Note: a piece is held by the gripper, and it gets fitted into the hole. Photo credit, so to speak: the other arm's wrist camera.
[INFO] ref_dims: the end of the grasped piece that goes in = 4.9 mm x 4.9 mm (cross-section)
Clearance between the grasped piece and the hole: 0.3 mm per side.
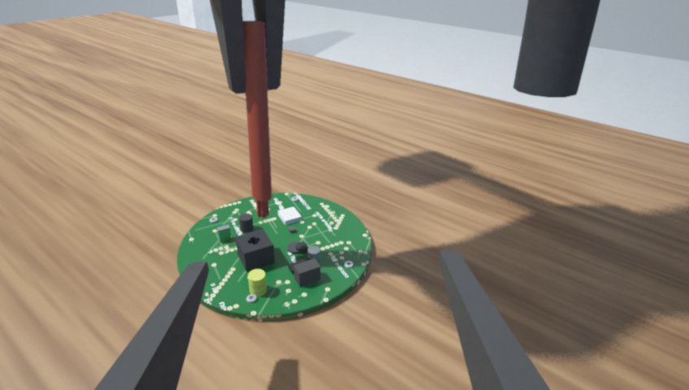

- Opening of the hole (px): x=254, y=240
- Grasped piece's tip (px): x=262, y=215
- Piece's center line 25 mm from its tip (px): x=260, y=161
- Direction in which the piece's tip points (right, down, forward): [-0.04, 0.90, 0.43]
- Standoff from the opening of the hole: 12.1 mm
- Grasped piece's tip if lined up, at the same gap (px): x=251, y=218

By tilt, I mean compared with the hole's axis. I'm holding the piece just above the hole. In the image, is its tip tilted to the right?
No

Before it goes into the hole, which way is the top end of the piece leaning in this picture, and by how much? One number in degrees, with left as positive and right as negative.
-2°

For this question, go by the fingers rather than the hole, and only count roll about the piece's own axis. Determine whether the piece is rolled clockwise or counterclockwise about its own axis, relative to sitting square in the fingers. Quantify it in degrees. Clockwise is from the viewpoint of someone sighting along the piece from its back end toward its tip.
Hard to tell from this view: somewhere between 18 degrees clockwise and 18 degrees counterclockwise. I'd look again from closer, or from another side.

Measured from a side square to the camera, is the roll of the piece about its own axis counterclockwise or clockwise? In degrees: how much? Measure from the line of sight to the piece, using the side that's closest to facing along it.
Unclear from this view: probably between 9 degrees counterclockwise and 44 degrees counterclockwise. I'd look again from closer, or from another side.

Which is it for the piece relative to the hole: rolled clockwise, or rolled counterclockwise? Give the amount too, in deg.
Hard to tell from this view: somewhere between 19 degrees clockwise and 16 degrees counterclockwise. A closer look or another angle would help.

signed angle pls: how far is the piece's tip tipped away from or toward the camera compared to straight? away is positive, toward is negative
-6°
